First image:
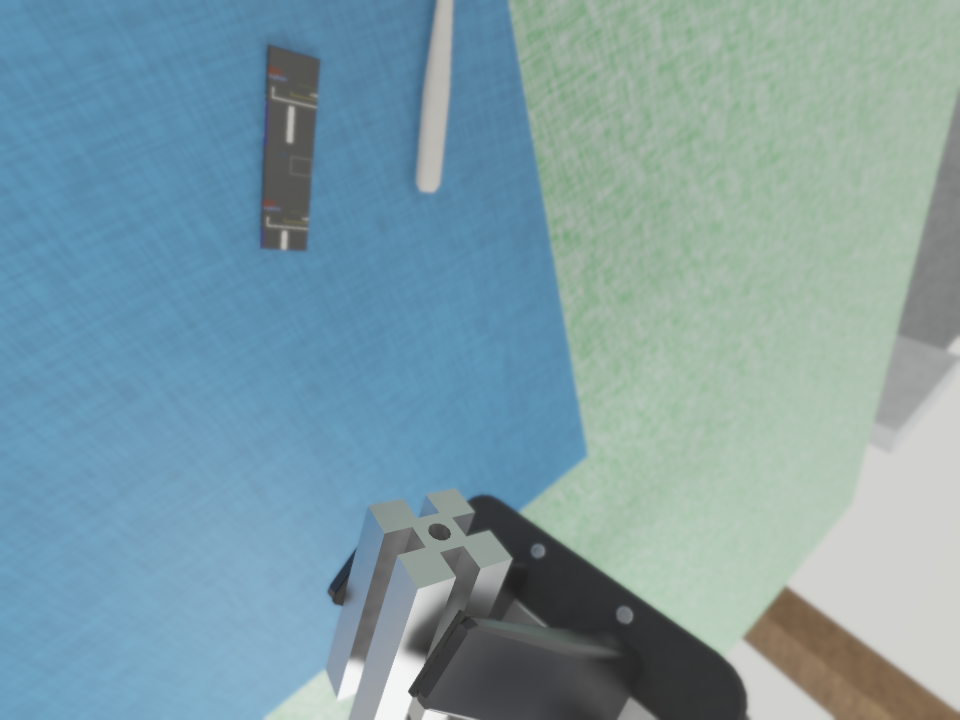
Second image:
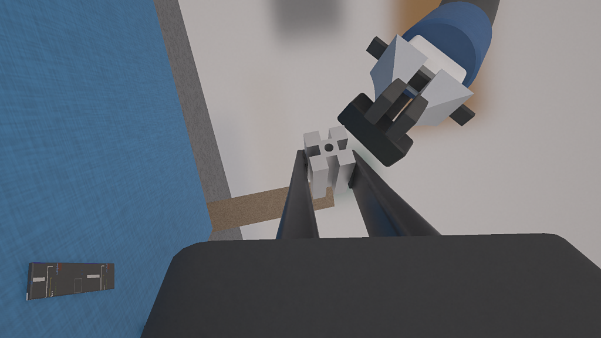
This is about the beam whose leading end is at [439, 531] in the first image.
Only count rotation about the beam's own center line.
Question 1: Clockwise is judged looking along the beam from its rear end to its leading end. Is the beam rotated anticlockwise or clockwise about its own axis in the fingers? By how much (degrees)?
anticlockwise, 10°
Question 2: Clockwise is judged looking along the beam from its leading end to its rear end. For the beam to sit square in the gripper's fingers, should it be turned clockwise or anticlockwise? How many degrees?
anticlockwise, 10°
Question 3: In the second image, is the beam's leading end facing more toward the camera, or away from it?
away
